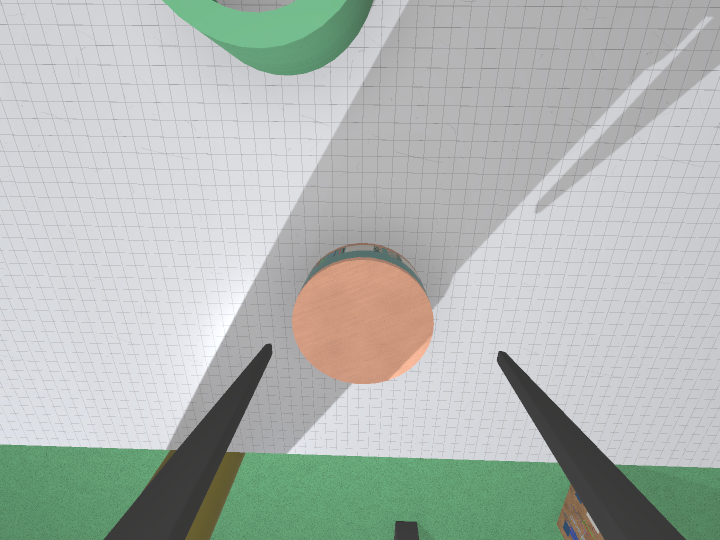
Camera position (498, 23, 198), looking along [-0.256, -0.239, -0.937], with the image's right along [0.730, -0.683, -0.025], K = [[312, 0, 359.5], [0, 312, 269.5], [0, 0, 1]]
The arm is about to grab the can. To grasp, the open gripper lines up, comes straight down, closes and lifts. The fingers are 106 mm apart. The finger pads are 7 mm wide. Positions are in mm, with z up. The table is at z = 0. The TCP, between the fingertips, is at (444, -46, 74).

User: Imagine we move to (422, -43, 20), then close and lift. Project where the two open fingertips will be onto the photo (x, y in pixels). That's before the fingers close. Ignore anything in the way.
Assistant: (270, 315) and (433, 320)

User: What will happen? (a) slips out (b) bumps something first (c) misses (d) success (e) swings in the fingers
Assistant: d
